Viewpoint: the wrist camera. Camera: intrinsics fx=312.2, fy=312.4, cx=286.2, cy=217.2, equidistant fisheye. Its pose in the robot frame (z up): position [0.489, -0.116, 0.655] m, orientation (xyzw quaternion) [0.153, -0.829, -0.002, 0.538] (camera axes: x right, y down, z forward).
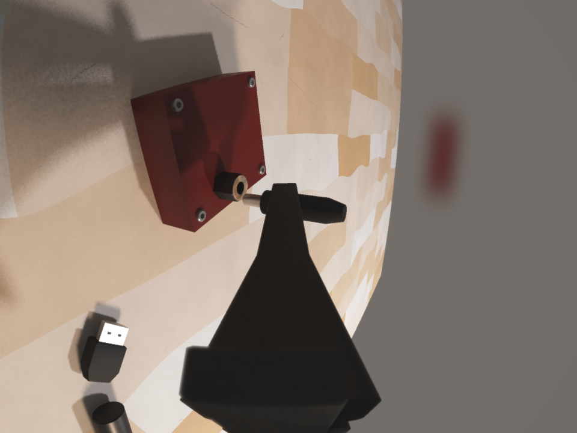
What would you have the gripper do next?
Move the grasped part 4.6 mm toward the top of the picture and 1.6 mm nearer to the camera. Then push it straight in.
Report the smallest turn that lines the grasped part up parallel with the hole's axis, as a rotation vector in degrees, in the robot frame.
[-1, 0, 0]
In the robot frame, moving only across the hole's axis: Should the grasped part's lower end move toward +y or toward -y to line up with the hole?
-y
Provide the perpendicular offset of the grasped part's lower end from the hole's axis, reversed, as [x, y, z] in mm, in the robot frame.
[2.7, -4.1, 0.0]
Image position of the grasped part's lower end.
(244, 199)
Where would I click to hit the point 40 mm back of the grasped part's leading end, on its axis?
(330, 211)
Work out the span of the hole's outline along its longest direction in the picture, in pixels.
13 px
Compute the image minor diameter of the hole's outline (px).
7 px
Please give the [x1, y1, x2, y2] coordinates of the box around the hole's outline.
[236, 181, 244, 194]
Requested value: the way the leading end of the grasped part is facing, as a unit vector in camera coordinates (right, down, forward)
[-0.90, -0.14, 0.41]
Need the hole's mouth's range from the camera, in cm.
14.0 cm
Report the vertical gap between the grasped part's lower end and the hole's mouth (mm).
2.1 mm
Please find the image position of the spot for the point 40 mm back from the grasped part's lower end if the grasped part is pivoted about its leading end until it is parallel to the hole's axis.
(329, 213)
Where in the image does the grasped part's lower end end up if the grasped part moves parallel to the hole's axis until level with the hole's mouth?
(240, 198)
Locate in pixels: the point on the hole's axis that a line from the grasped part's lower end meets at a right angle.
(244, 188)
